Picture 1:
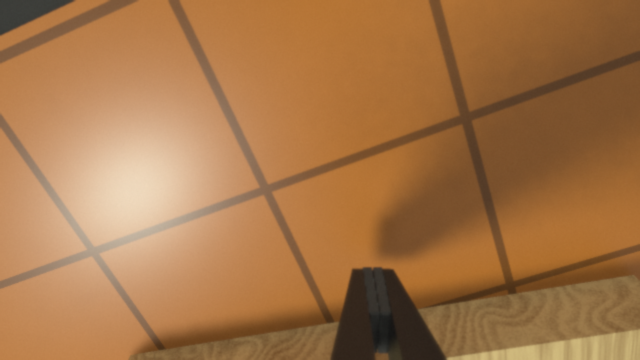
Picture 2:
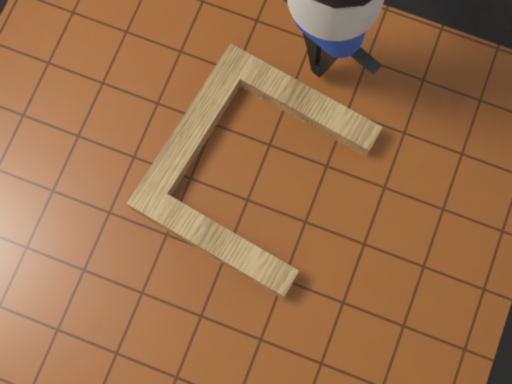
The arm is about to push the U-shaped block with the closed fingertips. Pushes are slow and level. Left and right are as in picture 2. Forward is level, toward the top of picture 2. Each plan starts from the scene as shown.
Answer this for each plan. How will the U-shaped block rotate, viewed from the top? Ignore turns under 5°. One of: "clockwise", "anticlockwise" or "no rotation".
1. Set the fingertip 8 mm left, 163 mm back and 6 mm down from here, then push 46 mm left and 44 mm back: clockwise
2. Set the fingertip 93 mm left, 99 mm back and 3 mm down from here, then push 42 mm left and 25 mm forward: clockwise
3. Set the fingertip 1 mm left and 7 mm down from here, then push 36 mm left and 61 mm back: clockwise
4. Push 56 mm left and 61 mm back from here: no rotation
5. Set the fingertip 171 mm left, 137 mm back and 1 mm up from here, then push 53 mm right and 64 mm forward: clockwise
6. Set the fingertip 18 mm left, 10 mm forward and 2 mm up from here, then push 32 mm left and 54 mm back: no rotation
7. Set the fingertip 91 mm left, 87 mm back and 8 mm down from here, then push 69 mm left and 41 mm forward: clockwise
